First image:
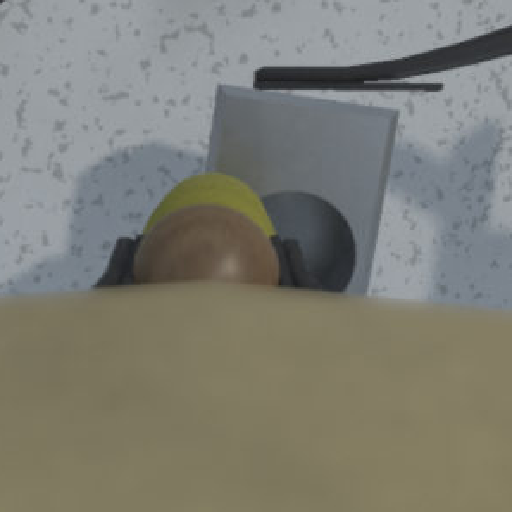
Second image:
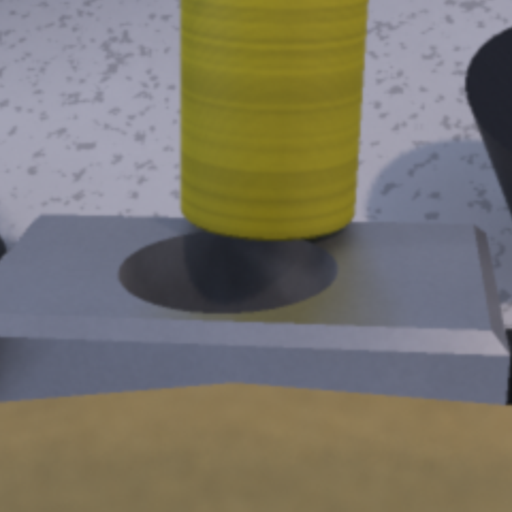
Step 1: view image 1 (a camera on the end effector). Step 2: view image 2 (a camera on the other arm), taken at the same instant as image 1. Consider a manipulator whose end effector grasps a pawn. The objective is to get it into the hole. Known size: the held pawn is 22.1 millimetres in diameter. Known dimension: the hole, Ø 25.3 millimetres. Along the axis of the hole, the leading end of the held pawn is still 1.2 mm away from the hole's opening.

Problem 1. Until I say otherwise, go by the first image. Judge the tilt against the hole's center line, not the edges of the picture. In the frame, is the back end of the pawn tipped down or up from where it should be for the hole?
up
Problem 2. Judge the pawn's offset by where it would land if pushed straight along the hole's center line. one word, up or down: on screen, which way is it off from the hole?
up
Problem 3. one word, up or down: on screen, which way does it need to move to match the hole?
down
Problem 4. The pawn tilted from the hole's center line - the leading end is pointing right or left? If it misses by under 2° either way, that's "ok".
ok
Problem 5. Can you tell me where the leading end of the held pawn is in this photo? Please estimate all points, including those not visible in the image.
(211, 230)
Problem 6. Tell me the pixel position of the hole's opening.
(291, 255)
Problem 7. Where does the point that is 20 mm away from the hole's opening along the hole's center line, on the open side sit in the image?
(301, 277)
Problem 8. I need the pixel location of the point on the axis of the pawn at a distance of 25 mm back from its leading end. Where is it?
(209, 247)
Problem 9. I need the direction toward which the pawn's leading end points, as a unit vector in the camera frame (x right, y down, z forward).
[0.04, -0.12, 0.99]
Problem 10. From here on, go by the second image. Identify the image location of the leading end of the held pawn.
(267, 212)
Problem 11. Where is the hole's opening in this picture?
(228, 268)
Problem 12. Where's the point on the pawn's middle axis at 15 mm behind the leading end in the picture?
(271, 95)
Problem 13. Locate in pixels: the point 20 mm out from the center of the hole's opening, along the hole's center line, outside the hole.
(223, 96)
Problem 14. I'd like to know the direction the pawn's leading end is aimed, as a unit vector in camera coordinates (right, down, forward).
[-0.02, 0.91, 0.40]
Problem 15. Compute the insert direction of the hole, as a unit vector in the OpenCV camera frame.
[0.02, 0.91, 0.42]
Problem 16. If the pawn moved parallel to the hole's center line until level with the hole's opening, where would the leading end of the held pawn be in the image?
(267, 221)
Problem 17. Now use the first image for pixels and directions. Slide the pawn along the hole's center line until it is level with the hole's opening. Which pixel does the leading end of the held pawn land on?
(211, 229)
